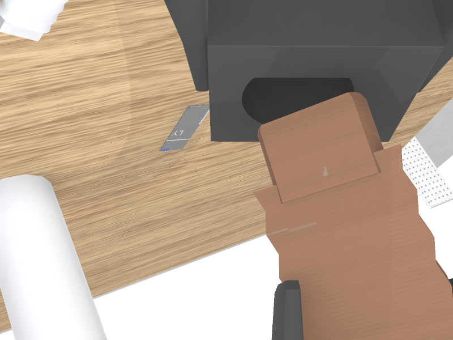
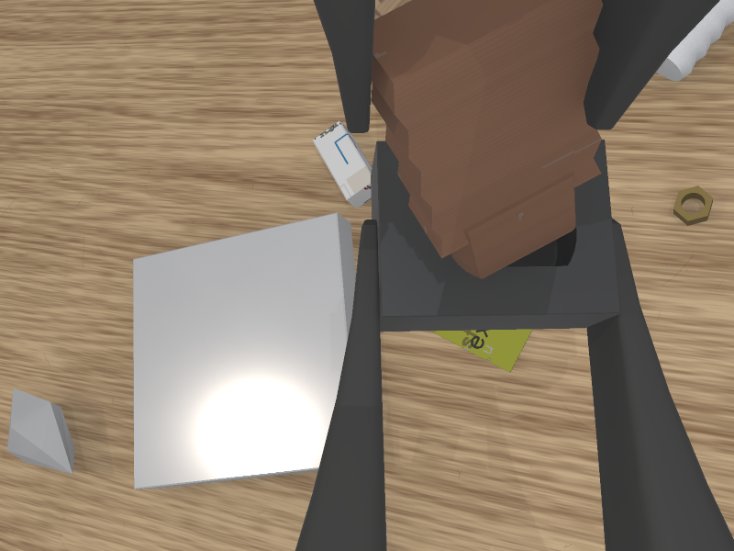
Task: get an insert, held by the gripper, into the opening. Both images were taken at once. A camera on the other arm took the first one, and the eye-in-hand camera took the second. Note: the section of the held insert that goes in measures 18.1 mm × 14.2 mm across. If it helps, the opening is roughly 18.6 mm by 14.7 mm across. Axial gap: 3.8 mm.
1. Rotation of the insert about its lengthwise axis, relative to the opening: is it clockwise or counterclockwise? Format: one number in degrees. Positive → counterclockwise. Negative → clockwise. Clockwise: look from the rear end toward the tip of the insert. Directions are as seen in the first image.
25
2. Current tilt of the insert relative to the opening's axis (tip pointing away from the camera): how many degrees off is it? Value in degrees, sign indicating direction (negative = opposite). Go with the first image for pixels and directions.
-22
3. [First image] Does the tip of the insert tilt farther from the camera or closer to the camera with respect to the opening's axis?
closer
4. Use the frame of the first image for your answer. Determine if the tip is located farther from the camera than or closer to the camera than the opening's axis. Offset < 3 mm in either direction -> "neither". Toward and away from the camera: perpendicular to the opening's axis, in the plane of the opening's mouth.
neither
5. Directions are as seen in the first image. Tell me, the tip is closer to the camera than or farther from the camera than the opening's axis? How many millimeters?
closer, 0.6 mm
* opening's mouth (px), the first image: [297, 98]
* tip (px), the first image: [309, 113]
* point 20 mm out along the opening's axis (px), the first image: [306, 208]
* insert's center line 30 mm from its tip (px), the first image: [369, 296]
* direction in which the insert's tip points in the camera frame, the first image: [-0.28, -0.95, 0.15]
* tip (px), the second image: [509, 229]
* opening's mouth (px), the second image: [513, 230]
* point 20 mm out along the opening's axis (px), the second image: [552, 187]
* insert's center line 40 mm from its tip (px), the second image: [471, 10]
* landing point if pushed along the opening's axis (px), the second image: [503, 236]
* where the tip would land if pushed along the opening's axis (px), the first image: [307, 95]
